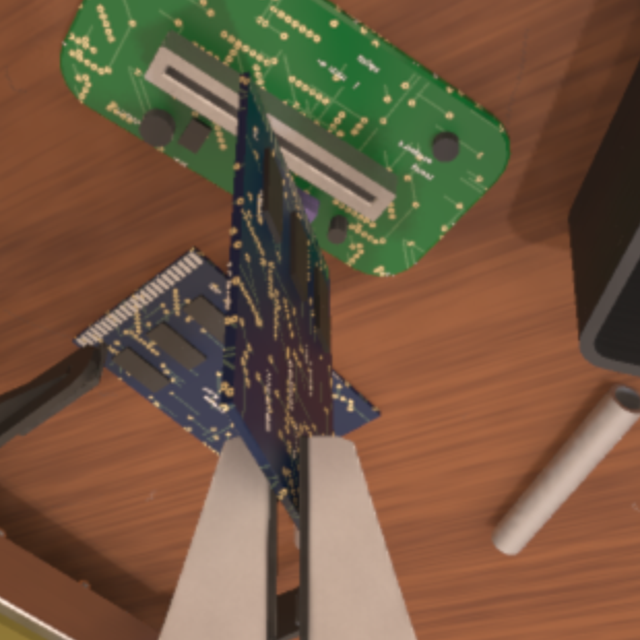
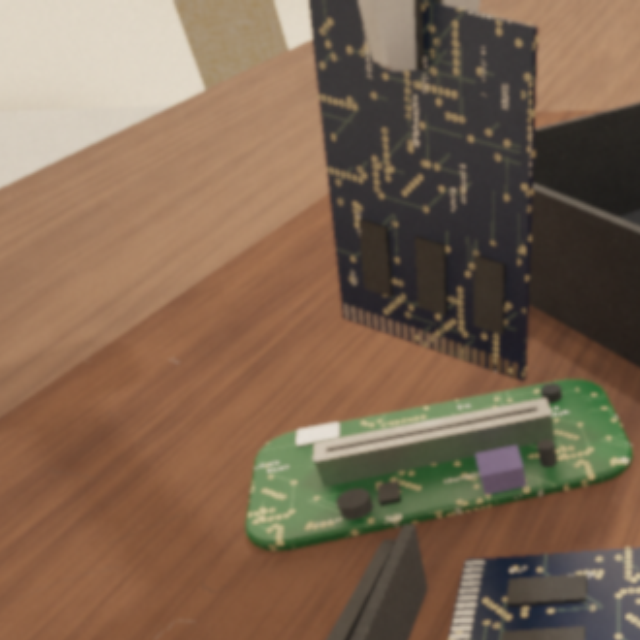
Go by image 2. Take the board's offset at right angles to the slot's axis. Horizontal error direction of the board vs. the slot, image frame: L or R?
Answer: R
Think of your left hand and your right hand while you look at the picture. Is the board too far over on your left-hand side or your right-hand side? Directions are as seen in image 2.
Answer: It's too far over on the right-hand side.
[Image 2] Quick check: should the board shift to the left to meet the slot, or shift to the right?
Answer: It should shift to the left.
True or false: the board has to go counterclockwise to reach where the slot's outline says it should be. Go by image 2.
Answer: True.
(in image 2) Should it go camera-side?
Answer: Yes.
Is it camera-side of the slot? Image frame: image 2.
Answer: No.
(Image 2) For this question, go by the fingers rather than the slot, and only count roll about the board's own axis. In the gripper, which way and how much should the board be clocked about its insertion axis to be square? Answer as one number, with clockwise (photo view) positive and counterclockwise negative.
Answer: 18°
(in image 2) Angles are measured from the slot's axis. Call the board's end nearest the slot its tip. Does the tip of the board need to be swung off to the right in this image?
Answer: Yes.
